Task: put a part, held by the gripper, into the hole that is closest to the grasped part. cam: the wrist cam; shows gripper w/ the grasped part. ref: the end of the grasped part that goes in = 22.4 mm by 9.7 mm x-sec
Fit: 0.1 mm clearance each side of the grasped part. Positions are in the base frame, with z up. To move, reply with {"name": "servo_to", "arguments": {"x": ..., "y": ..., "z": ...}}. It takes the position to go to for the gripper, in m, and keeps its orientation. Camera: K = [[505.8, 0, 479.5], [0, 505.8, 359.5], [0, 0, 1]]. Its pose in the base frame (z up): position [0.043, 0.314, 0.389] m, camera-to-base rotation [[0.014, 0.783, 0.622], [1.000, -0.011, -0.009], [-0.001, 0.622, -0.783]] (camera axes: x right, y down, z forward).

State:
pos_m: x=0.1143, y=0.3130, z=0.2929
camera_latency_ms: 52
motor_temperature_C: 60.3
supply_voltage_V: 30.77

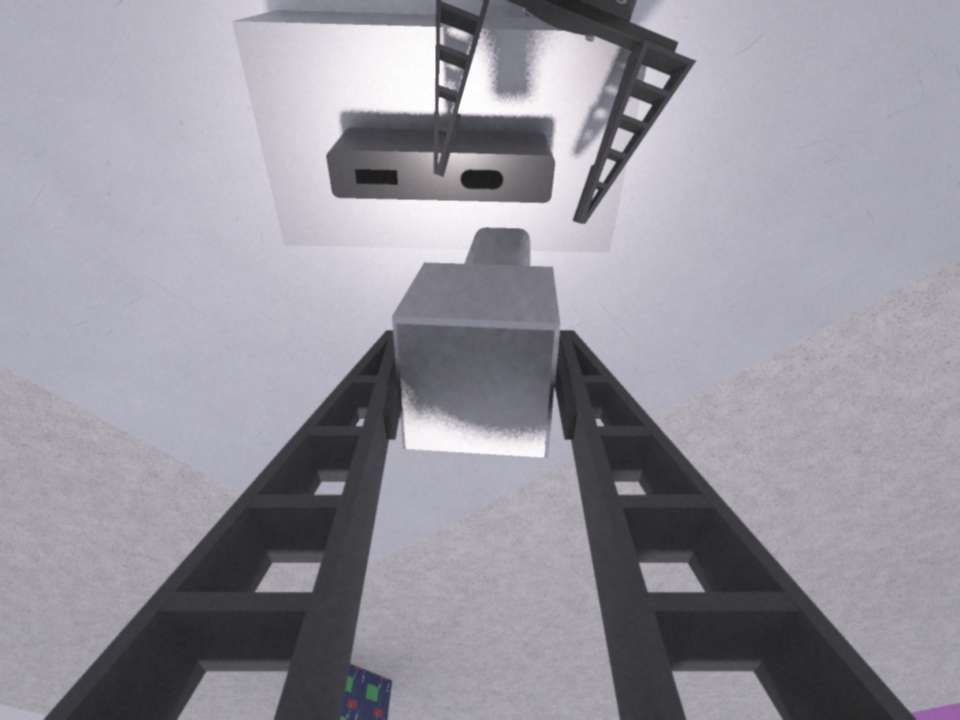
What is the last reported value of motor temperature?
60.3 C
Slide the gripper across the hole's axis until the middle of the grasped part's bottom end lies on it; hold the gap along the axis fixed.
{"name": "servo_to", "arguments": {"x": 0.1194, "y": 0.3051, "z": 0.2929}}
